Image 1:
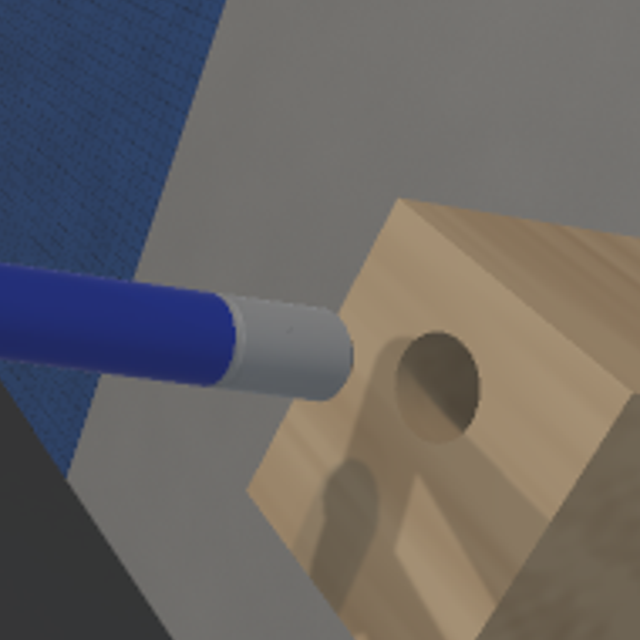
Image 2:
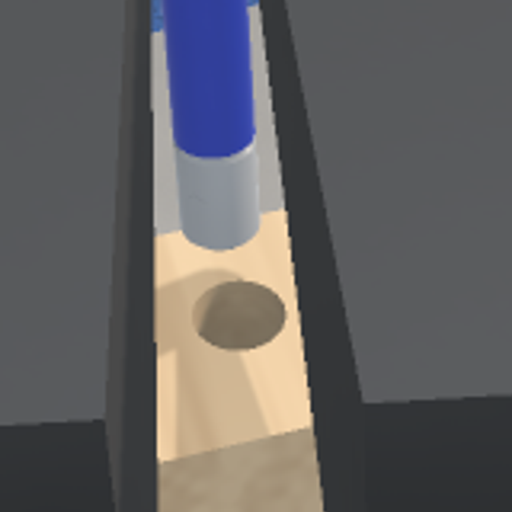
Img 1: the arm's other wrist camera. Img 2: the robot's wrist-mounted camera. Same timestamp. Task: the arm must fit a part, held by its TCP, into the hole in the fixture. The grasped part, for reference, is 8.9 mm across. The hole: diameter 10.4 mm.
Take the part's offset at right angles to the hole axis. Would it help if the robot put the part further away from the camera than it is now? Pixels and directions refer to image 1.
No

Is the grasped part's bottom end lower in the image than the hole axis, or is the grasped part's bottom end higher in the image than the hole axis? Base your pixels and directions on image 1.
higher

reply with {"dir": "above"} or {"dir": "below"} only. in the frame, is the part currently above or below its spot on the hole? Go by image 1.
{"dir": "above"}
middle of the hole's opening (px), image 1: x=435, y=387
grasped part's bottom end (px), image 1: x=328, y=356
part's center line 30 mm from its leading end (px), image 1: x=39, y=316
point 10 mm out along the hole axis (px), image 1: x=341, y=373
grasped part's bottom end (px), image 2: x=220, y=229
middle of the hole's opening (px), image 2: x=238, y=314
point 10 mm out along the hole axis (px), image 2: x=234, y=242
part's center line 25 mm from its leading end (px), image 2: x=207, y=36
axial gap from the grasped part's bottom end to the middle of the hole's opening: 8.8 mm
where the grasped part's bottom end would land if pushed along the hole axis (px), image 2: x=224, y=291
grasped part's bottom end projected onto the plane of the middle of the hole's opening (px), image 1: x=408, y=367
